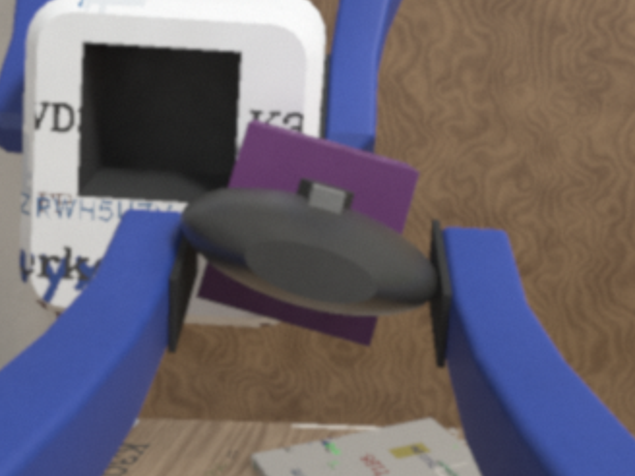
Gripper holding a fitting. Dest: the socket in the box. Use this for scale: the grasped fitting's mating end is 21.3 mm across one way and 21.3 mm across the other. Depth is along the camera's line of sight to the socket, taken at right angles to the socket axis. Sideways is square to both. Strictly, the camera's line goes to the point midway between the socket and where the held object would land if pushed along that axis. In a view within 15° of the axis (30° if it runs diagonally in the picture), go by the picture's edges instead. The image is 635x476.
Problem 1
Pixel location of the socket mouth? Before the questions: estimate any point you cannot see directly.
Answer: (158, 124)
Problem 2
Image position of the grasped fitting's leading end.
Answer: (307, 217)
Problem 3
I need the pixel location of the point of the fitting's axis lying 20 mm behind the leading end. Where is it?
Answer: (308, 235)
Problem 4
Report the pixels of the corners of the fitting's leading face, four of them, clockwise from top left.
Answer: (256, 123), (400, 165), (358, 310), (213, 269)
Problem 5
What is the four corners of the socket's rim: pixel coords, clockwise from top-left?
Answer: (82, 41), (242, 51), (234, 205), (76, 196)
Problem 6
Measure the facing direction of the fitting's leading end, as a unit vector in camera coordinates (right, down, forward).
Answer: [-0.05, 0.06, 1.00]
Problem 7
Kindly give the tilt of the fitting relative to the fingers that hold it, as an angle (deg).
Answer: 18.4
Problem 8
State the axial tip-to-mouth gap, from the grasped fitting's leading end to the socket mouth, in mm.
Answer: 3.8
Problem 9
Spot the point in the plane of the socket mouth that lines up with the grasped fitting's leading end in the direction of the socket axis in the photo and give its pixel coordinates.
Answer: (308, 209)
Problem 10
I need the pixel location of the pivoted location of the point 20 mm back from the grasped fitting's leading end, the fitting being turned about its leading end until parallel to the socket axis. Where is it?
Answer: (302, 266)
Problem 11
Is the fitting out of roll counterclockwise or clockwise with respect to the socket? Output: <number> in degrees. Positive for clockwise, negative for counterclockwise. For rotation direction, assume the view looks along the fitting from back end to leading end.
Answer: 13.0
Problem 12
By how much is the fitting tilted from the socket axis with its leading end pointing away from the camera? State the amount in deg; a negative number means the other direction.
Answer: 10.7
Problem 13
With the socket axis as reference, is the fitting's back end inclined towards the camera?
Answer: yes
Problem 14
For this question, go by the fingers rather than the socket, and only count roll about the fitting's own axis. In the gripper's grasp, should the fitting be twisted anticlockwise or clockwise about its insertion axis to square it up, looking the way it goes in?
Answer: Anticlockwise
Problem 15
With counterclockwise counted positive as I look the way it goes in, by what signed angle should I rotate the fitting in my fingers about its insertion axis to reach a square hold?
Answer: 12.8°
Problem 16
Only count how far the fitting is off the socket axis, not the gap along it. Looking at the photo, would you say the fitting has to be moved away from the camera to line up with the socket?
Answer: No
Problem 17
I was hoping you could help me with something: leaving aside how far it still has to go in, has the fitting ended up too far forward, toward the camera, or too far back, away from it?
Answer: back
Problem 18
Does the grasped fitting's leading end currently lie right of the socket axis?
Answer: yes
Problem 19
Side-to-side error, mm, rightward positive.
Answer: 23.3 mm
